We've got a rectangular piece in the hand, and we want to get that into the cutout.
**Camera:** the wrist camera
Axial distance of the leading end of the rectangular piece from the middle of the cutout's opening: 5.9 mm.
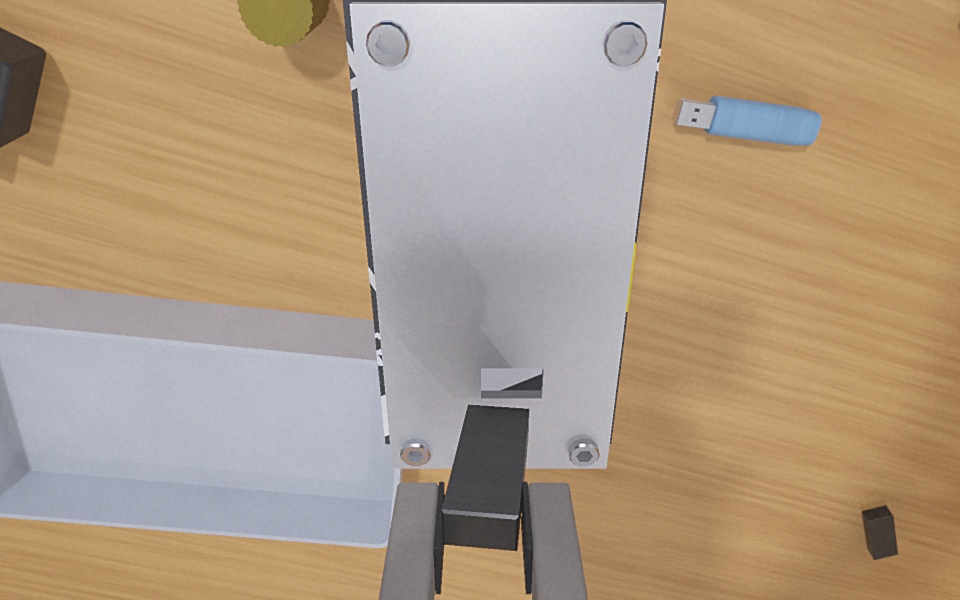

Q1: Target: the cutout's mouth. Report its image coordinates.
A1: (511, 383)
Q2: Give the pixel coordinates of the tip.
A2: (498, 420)
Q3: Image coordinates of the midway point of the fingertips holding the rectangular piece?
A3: (483, 503)
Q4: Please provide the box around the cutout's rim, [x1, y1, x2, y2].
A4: [480, 368, 543, 398]
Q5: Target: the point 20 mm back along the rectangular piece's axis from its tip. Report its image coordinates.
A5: (487, 485)
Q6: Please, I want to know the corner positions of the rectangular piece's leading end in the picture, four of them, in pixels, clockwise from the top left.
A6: (470, 405), (527, 409), (526, 436), (470, 432)
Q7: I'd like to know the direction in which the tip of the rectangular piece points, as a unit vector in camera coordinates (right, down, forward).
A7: [0.12, -0.41, 0.91]
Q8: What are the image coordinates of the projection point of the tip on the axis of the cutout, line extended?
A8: (512, 402)
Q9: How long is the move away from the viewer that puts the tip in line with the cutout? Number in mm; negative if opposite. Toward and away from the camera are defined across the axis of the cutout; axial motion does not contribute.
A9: -4.6
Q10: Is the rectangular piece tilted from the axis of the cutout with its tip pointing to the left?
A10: No
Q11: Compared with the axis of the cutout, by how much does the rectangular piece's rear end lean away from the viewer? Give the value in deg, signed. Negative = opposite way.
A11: -7
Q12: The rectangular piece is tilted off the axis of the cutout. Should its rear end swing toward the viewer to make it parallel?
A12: No
